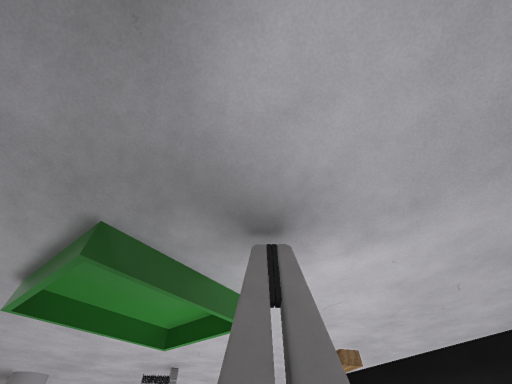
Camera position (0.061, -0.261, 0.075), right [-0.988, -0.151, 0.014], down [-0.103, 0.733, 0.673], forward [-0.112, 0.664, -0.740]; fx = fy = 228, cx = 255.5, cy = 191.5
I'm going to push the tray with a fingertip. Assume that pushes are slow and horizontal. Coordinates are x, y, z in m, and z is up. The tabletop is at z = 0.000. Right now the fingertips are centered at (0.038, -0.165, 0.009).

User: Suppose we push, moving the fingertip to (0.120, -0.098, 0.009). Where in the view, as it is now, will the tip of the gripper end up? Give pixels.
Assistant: (128, 295)

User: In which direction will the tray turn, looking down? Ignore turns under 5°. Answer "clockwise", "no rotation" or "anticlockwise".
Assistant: anticlockwise
